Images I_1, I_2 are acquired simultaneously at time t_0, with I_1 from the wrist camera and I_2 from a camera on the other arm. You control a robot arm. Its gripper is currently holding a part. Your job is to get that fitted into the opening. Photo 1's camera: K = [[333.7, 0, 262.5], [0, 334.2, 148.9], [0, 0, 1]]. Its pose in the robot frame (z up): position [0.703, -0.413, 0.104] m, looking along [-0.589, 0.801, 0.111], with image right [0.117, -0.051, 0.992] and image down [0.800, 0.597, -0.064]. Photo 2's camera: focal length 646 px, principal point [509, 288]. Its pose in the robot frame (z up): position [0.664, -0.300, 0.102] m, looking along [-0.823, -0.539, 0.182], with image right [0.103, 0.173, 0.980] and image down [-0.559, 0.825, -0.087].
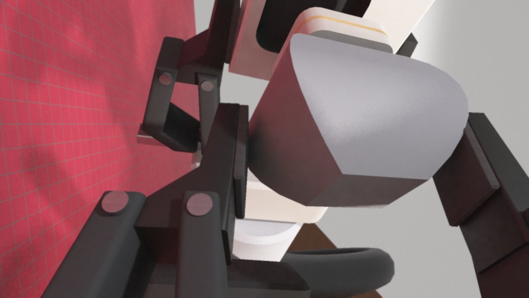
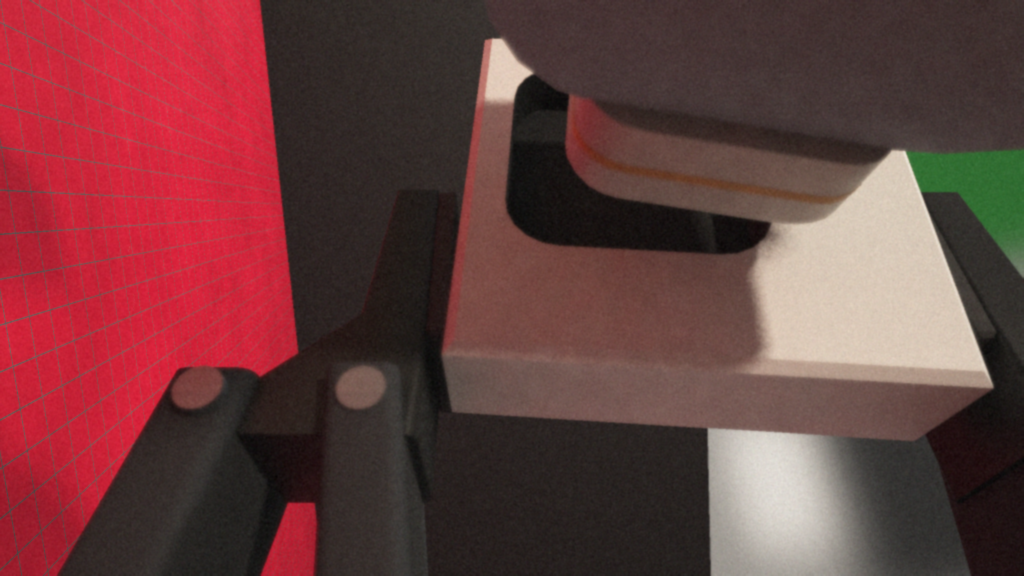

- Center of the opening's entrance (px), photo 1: [311, 18]
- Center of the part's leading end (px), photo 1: [324, 50]
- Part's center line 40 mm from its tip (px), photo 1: [356, 164]
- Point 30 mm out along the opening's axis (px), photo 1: [322, 84]
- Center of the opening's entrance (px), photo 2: [634, 150]
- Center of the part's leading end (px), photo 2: [696, 111]
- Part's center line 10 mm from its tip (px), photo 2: [735, 34]
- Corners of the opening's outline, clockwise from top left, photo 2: [517, 64], [743, 74], [780, 257], [501, 242]
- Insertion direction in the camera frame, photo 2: [0.00, 0.55, 0.84]
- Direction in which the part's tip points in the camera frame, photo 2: [-0.11, 0.48, 0.87]
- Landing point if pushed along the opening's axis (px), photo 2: [676, 172]
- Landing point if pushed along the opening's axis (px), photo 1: [320, 31]
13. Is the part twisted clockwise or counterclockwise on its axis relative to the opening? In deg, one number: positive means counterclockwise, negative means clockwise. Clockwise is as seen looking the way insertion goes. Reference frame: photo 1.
-2.2
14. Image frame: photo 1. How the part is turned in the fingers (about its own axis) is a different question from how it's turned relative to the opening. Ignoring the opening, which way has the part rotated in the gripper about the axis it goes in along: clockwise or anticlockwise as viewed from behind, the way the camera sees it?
clockwise
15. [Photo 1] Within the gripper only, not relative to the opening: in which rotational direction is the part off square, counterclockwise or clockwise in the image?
Clockwise
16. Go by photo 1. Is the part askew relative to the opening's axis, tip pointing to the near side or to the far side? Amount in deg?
Near side, 7.1°
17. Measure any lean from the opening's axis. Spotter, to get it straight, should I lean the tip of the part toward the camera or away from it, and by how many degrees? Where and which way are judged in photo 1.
Away from the camera, 7.1°
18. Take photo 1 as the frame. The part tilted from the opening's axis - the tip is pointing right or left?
Left
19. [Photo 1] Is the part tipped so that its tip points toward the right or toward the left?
Its tip points toward the left.
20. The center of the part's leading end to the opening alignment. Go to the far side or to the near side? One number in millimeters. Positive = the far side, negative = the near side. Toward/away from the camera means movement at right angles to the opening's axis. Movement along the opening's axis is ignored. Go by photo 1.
-5.6
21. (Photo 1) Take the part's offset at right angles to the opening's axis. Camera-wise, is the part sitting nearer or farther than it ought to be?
farther
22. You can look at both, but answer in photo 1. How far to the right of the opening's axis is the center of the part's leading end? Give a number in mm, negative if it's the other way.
2.3
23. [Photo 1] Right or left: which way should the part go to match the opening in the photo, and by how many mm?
Left, 2.3 mm
